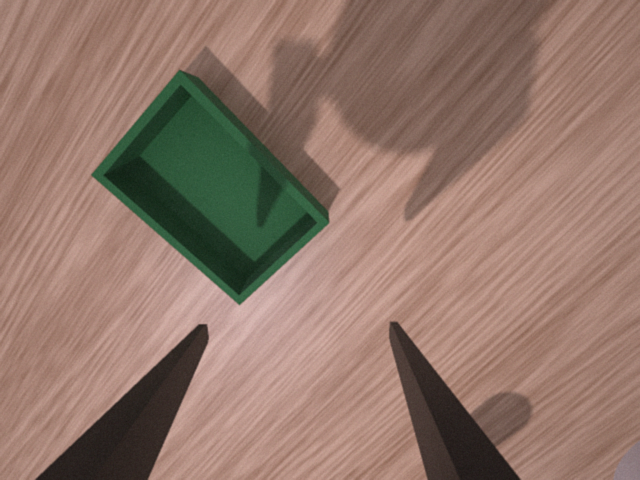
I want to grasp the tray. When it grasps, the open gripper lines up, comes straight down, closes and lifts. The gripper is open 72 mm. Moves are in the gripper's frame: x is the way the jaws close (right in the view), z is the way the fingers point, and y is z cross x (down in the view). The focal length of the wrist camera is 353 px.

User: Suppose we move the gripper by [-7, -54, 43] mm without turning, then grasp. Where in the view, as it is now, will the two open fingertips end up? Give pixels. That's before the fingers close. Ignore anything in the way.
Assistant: [207, 180] and [362, 178]

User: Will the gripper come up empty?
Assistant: No.

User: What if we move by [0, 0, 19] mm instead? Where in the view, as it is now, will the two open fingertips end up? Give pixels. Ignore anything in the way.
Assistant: [221, 307] and [381, 305]

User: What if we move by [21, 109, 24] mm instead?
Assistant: [279, 477] and [409, 476]

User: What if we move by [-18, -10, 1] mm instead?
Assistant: [160, 308] and [344, 305]

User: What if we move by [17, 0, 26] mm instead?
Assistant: [261, 299] and [415, 297]

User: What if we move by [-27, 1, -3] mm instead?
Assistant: [137, 339] and [321, 337]

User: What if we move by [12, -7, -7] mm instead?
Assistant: [232, 325] and [425, 323]

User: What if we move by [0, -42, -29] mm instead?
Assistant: [161, 258] and [414, 254]
